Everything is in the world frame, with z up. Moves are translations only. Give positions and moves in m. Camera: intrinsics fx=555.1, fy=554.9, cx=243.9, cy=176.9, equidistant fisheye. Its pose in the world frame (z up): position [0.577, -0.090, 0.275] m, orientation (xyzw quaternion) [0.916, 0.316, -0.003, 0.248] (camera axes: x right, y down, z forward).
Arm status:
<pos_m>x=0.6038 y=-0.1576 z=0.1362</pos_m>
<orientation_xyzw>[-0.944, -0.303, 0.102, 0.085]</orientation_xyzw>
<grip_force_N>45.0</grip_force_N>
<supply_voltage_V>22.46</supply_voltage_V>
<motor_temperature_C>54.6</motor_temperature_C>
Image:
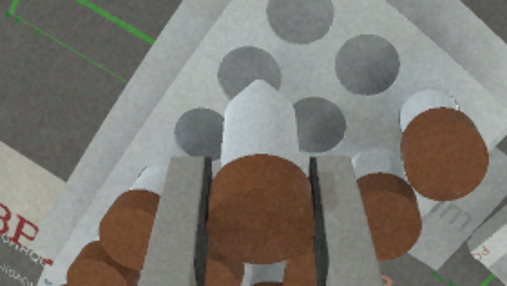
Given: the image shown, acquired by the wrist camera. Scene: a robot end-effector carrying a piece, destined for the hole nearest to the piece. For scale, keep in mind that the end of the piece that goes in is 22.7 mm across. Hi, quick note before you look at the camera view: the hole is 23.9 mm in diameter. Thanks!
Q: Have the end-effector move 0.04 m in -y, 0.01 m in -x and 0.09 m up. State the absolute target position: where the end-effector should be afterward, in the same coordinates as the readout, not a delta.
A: x=0.5938 y=-0.1976 z=0.2262
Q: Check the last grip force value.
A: 45.0 N
